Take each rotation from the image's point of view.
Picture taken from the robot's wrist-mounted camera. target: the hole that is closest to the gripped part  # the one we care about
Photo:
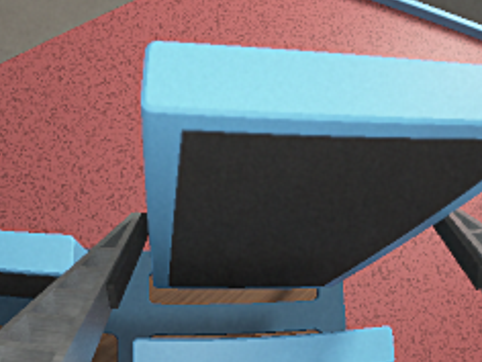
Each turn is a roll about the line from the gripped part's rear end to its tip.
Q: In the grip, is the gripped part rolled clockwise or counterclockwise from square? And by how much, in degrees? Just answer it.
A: counterclockwise, 1°

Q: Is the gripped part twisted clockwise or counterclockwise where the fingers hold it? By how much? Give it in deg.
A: counterclockwise, 1°
